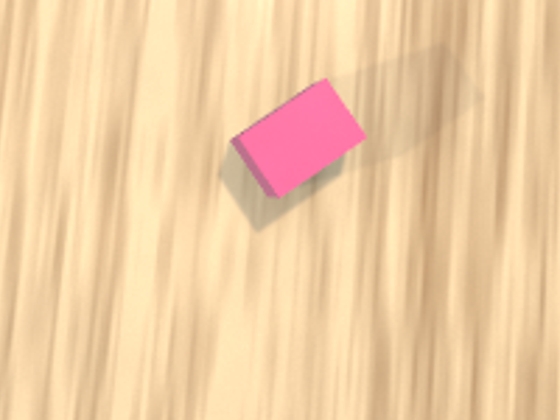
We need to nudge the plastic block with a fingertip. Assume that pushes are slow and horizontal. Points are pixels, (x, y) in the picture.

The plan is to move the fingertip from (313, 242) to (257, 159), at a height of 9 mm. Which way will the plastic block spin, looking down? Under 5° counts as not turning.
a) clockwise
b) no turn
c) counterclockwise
a
